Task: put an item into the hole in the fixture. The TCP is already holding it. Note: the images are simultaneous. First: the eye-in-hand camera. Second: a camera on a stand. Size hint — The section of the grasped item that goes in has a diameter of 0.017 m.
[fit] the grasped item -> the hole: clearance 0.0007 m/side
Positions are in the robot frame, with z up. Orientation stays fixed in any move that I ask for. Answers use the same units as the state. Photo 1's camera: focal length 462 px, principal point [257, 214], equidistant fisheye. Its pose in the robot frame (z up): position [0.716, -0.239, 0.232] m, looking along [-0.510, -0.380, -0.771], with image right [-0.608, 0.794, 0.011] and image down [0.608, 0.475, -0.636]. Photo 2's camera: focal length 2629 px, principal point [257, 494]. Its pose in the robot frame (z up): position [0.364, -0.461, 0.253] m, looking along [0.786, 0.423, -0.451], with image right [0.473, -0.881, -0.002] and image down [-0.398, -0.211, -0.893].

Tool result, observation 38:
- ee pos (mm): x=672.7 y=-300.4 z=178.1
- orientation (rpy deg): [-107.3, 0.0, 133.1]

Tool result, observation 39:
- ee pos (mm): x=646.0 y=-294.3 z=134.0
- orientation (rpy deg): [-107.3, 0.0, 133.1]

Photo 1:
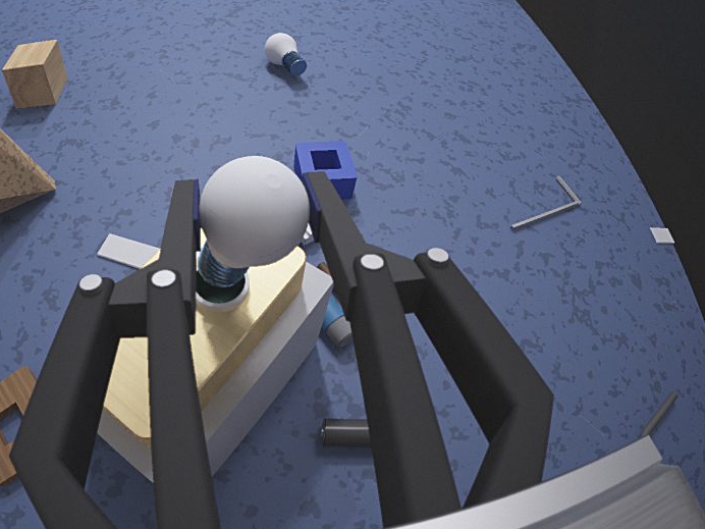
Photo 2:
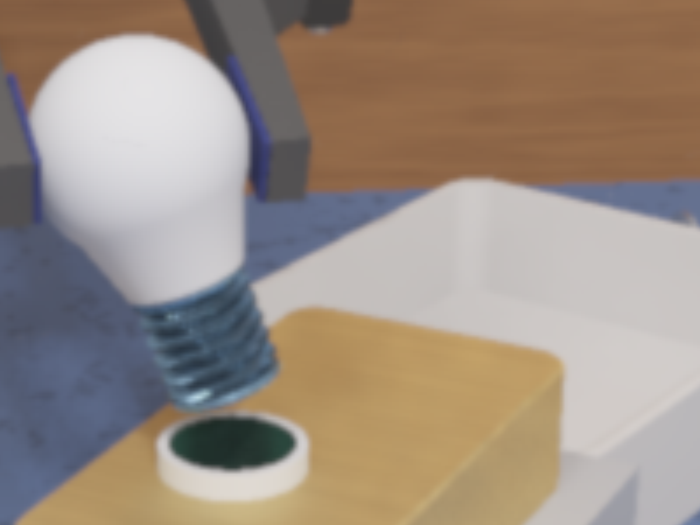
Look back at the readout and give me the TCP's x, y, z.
x=646.0 y=-294.3 z=134.0
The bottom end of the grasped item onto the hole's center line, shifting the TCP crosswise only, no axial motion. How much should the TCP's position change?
x=0.9 y=-0.3 z=0.0
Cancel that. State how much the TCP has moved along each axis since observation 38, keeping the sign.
x=-26.7 y=6.1 z=-44.1
